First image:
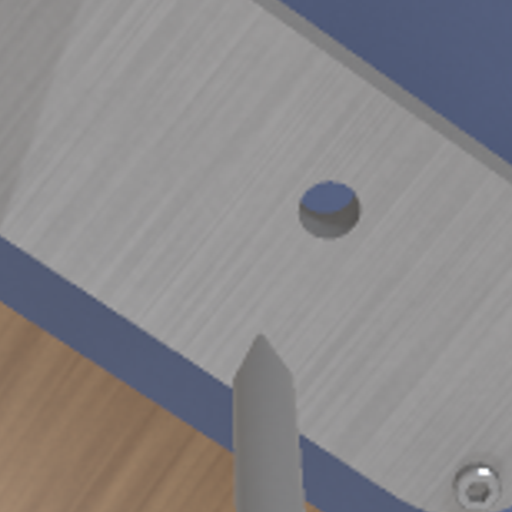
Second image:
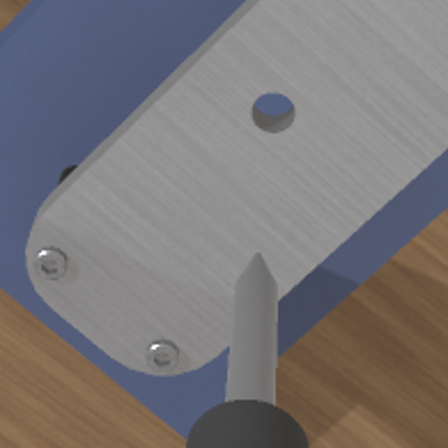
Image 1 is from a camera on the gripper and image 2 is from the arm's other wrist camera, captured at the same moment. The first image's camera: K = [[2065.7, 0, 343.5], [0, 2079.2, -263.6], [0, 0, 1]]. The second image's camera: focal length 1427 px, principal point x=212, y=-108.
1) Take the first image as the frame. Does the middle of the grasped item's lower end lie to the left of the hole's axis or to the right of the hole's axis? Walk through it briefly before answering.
Tip at x=260, y=337, hole at x=329, y=210
Gap along the axis ≈ 23.0 mm
Pushed straight in, it lands at x=253, y=205
Its miss has a component of 75.3 px left
Scale that way ≈ 11.07 px/mm
Offset = 75.3 / 11.07 = 6.8 mm
Answer: Left
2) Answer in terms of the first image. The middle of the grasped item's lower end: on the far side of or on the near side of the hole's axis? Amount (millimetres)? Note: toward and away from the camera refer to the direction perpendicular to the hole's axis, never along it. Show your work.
The first image: tip at x=260, y=337, hole at x=329, y=210
The second image: tip at x=258, y=255, hole at x=273, y=112
Let g be the gap along the axis, d the offset away from the first image's camera, and s the offset to the right in the first image
s ≈ -6.8 mm
In the first image it looks 9.0 mm out along the axis: 0.45 g + 0.89 d + 0.04 s = 9.0
In the second image it looks -1.1 mm across the axis (right is positive): 1.0 d - 0.02 s = -1.1
Solving: g = 23.0 mm, d = -1.2 mm
Answer: Near side, 1.2 mm
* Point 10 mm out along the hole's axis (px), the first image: x=336, y=263
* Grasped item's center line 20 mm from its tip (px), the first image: x=268, y=486
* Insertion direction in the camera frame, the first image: [-0.07, -0.24, 0.97]
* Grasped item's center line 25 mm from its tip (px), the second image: x=250, y=391
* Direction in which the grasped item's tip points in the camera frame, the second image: [0.06, -0.29, 0.96]
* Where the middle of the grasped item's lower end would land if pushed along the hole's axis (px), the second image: x=262, y=160
